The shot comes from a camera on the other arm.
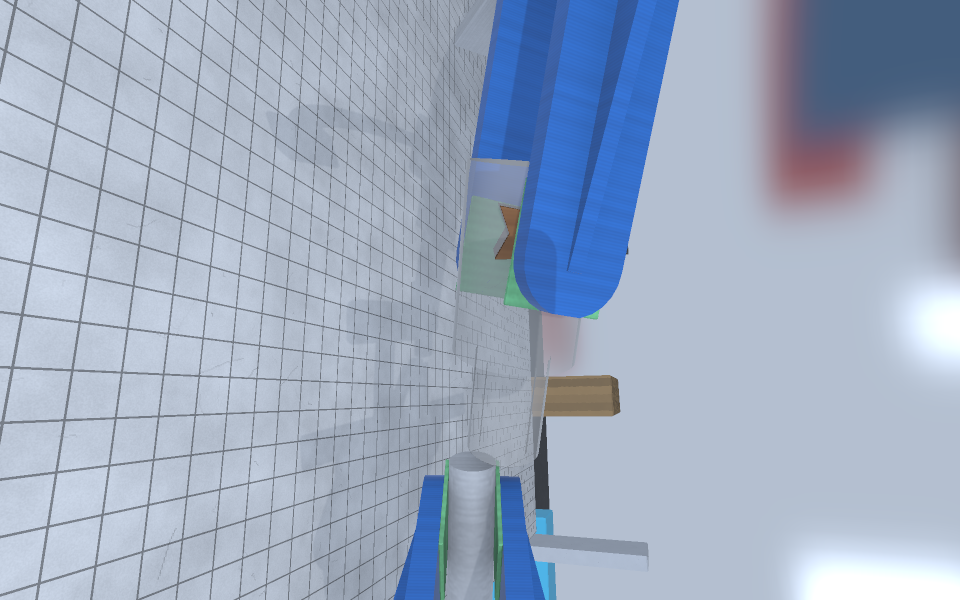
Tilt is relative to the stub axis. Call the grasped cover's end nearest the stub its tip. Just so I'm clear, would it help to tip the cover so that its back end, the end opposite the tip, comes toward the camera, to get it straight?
No
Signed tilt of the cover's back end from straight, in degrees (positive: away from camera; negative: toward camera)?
-8°
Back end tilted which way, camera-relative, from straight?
Toward the camera.
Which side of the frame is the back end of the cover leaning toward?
Right
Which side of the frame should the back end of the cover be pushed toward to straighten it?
Left
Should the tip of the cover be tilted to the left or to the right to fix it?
The tip should be tilted to the right.
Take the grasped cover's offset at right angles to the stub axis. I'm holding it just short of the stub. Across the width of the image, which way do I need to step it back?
To the left.
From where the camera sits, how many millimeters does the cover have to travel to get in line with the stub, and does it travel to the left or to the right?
7 mm, to the left
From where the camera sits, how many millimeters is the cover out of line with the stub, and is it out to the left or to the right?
7 mm, to the right
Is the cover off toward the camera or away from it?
away
